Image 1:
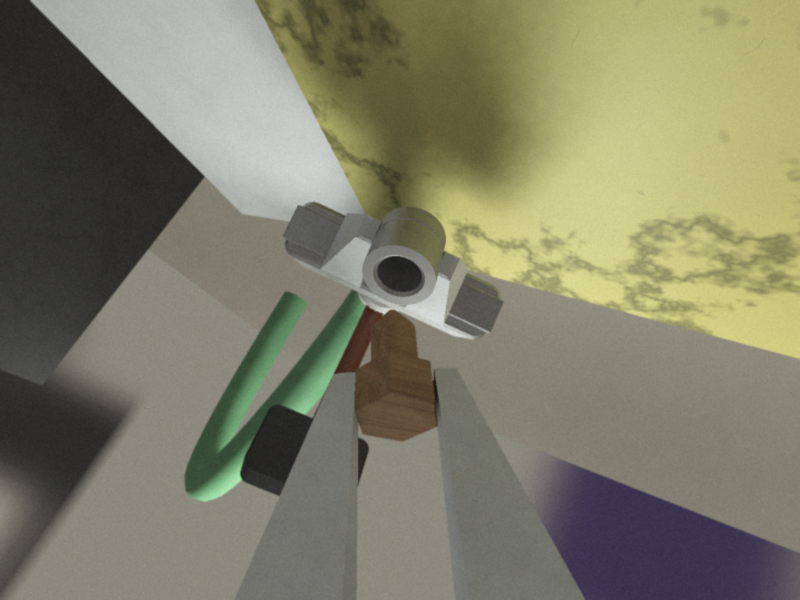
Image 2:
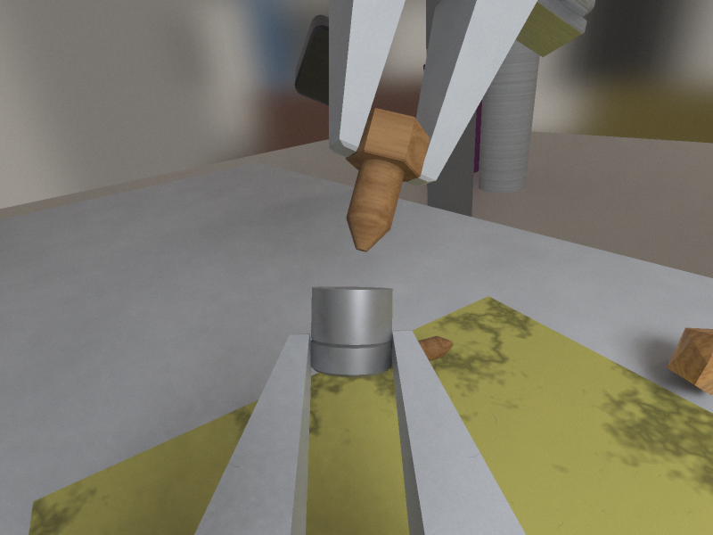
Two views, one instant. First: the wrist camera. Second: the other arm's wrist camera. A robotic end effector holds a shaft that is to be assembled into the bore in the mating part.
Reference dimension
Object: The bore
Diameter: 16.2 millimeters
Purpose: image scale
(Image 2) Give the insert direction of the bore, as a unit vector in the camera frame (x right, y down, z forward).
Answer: [-0.02, 1.00, -0.01]
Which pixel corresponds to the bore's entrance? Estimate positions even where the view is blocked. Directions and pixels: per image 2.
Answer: (352, 288)
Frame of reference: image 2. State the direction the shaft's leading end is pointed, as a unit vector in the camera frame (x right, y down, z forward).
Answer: [-0.25, 0.96, -0.11]
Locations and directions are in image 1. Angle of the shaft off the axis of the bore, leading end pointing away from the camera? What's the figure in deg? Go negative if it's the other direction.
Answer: 3.8
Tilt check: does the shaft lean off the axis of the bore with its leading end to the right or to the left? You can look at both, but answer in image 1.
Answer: Left
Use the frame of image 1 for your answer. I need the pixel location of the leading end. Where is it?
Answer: (392, 313)
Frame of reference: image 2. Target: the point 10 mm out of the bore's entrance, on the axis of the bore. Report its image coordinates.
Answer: (352, 257)
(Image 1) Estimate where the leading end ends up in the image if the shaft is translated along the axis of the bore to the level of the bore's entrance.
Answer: (399, 290)
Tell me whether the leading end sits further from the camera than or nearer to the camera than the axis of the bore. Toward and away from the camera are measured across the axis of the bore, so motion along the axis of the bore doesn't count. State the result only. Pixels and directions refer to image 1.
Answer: Further
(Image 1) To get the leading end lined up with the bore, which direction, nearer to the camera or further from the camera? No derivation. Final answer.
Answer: Nearer
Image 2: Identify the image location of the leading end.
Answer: (361, 250)
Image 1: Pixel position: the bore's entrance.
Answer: (398, 276)
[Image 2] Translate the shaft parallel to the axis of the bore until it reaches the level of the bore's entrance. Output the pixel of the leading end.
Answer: (360, 288)
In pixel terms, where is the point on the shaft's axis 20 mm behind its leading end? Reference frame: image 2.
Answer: (376, 190)
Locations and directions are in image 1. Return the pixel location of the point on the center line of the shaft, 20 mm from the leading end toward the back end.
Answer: (394, 358)
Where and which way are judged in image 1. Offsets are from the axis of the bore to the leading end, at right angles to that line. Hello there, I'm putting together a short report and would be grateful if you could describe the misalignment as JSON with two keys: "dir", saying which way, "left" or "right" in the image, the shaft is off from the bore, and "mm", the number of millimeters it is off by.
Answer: {"dir": "right", "mm": 2}
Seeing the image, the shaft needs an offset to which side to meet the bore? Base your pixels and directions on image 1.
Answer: The left
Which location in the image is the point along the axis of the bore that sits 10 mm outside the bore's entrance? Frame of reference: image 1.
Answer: (392, 295)
